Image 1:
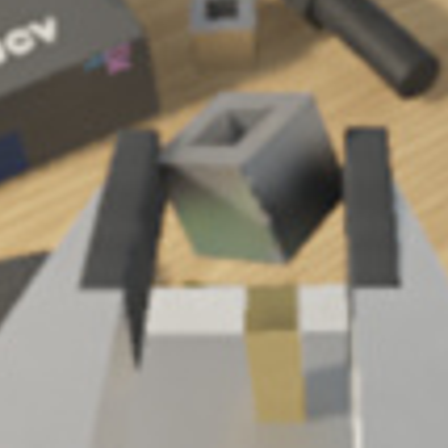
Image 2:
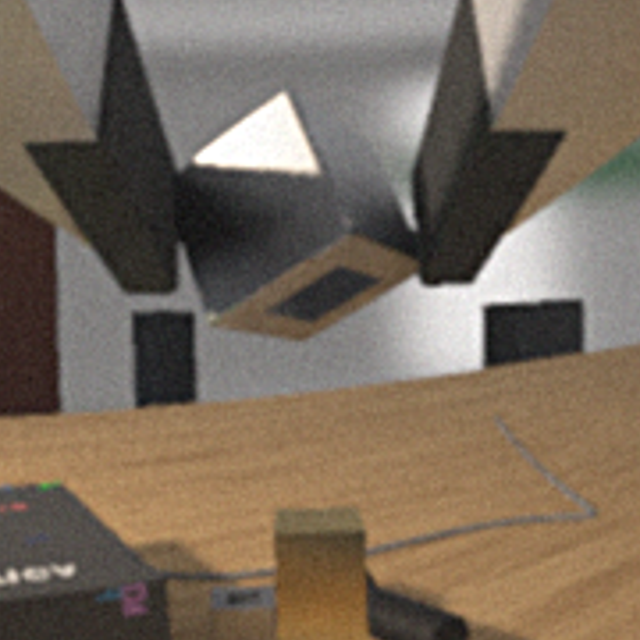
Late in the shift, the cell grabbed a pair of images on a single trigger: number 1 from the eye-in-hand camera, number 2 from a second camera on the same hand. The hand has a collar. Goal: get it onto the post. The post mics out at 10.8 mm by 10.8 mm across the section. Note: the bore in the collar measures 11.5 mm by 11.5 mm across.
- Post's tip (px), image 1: (271,307)
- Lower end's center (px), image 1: (273,224)
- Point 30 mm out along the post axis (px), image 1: (263,218)
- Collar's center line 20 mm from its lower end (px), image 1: (230,127)
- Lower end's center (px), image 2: (325,295)
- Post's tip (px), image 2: (318,519)
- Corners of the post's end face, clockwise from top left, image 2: (275,509), (357,506), (365,530), (273,533)
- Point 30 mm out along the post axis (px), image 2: (311,280)
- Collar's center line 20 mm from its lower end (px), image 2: (271,164)
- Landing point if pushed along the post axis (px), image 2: (331,519)
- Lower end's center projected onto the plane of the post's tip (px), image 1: (280,307)

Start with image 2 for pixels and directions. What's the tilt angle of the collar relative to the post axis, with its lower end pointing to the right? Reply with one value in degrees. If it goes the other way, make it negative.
+19.4

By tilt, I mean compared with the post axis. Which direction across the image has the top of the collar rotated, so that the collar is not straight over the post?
Left

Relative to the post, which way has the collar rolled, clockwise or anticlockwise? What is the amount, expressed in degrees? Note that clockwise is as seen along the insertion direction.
Clockwise, 30.4 deg

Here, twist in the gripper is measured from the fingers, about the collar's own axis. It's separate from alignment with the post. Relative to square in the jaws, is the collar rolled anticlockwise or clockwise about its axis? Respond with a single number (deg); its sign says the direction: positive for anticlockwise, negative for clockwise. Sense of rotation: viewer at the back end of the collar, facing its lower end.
-33.6

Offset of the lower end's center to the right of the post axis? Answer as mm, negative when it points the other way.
+1.7

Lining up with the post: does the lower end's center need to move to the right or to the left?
Left

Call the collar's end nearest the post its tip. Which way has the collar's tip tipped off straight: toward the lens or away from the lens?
Toward the lens, by 22.3°.

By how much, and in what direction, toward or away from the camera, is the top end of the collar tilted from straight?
22.3° away from the camera
